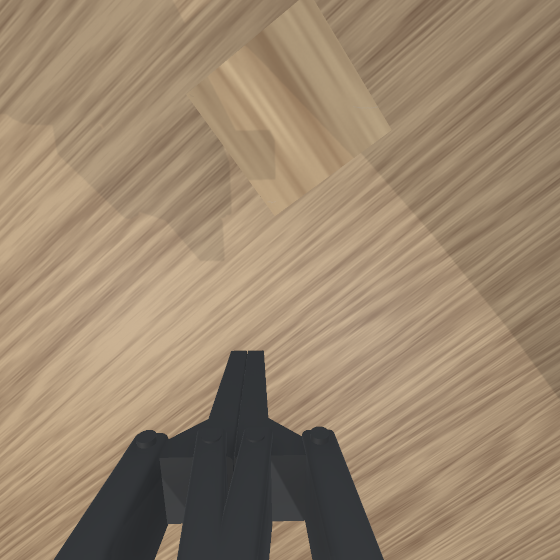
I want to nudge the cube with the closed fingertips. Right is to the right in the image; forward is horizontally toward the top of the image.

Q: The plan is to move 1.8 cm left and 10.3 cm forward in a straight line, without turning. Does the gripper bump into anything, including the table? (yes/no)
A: no
